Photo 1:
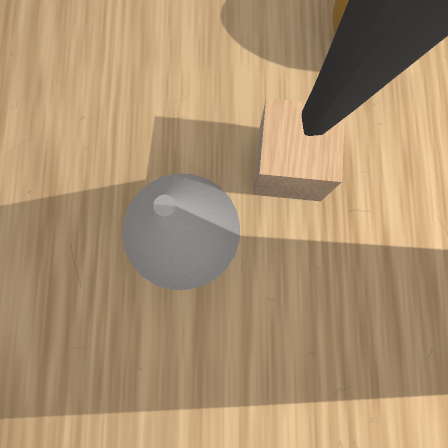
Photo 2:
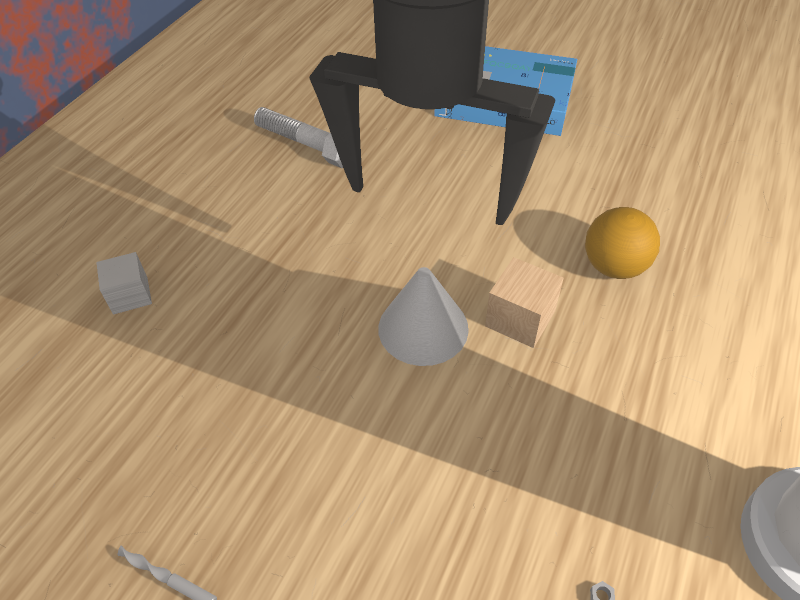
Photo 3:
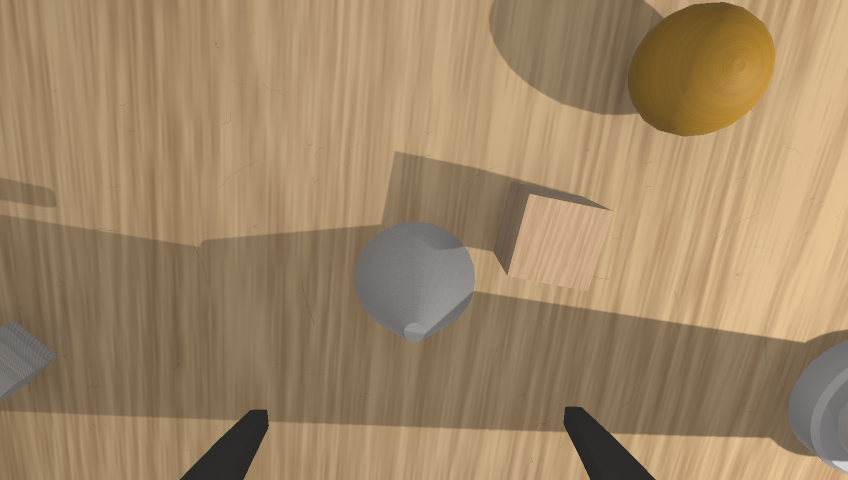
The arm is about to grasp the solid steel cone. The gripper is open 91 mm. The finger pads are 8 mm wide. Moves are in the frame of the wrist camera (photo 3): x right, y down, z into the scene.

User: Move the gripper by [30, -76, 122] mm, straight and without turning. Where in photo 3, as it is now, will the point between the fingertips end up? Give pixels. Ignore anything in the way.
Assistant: [471, 203]

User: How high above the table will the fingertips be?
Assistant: -8 mm

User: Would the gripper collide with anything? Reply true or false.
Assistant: true
